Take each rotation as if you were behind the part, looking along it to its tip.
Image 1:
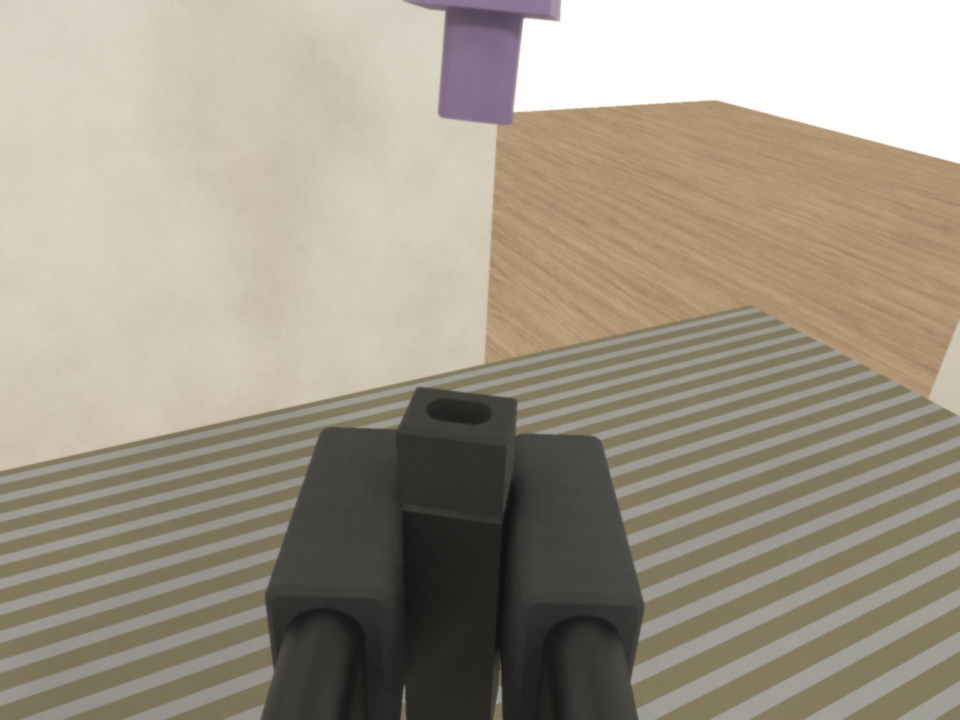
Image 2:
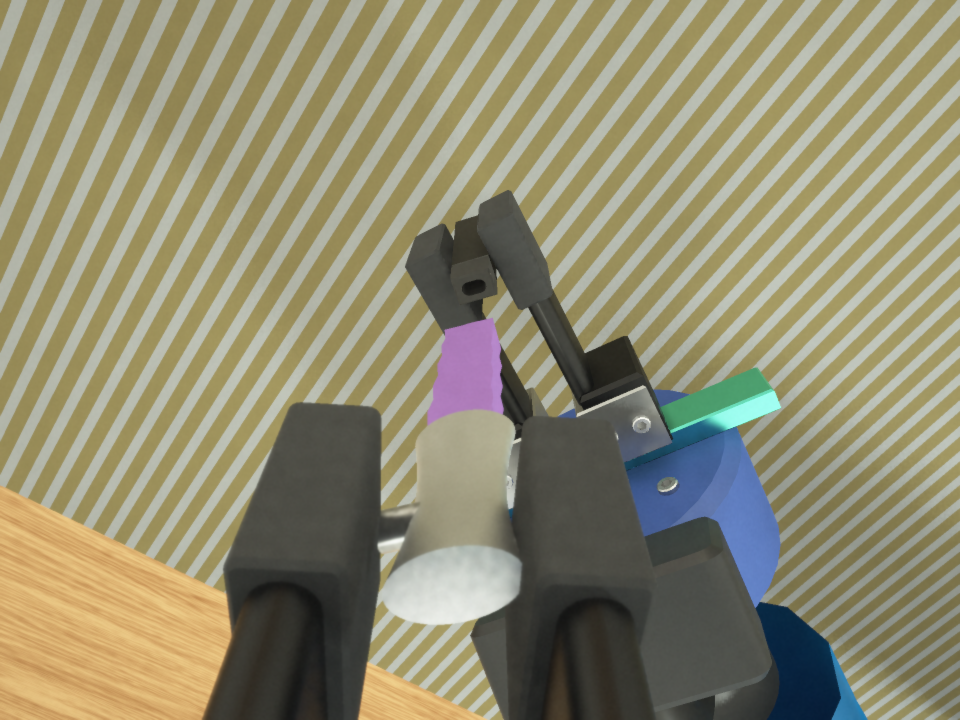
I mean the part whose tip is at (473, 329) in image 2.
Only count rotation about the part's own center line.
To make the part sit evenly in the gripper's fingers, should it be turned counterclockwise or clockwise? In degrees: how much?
clockwise, 19 degrees
